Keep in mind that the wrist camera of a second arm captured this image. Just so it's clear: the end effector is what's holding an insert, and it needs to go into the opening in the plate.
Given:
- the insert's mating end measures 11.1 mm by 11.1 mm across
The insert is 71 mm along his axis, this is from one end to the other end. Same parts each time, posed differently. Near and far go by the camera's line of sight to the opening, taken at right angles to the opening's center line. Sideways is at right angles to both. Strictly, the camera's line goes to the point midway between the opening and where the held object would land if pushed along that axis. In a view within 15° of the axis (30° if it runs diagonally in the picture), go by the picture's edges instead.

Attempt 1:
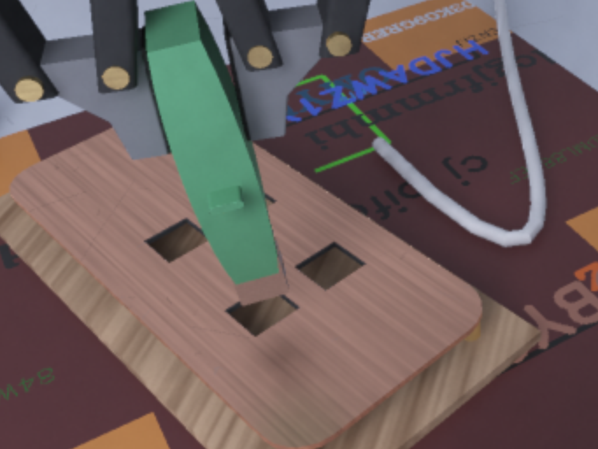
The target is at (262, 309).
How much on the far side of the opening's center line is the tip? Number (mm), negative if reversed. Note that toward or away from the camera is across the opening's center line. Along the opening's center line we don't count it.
-5
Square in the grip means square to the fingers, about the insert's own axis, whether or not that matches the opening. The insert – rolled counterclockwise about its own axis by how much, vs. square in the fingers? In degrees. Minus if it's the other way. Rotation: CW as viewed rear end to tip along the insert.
2
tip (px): (263, 283)
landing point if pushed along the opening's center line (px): (273, 321)
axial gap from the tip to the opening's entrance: 13 mm

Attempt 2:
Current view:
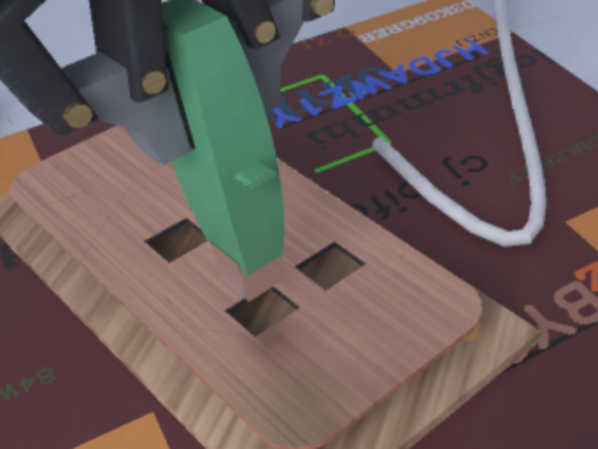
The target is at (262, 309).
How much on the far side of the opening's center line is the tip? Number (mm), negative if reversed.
0
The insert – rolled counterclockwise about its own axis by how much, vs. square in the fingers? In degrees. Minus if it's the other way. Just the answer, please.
0
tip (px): (254, 279)
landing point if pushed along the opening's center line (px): (262, 309)
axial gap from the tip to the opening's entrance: 10 mm

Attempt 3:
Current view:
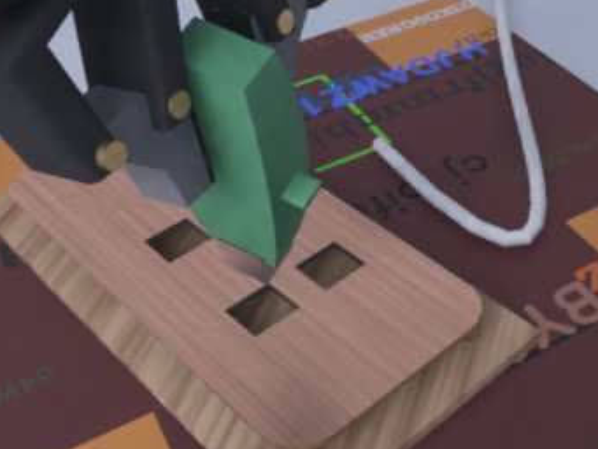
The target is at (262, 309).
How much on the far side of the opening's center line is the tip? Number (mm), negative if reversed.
-8
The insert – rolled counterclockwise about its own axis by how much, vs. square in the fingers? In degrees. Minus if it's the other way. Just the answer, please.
3
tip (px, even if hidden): (259, 255)
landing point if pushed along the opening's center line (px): (277, 328)
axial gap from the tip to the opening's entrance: 23 mm
